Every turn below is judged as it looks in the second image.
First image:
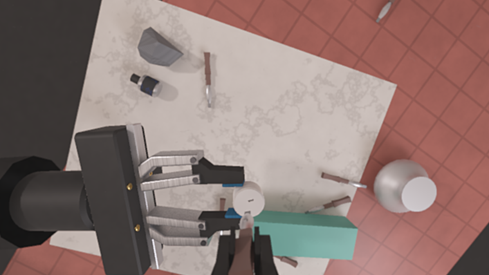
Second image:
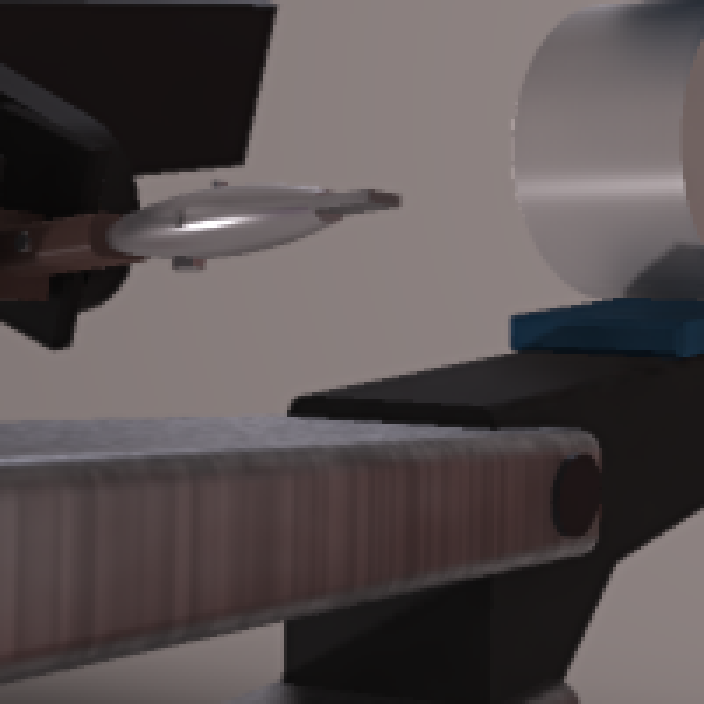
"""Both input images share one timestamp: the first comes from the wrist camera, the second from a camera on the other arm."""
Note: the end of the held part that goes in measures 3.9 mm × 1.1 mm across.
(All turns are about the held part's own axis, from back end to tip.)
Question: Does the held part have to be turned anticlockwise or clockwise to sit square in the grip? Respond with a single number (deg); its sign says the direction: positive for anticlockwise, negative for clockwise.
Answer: 13
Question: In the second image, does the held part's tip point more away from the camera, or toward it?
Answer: toward
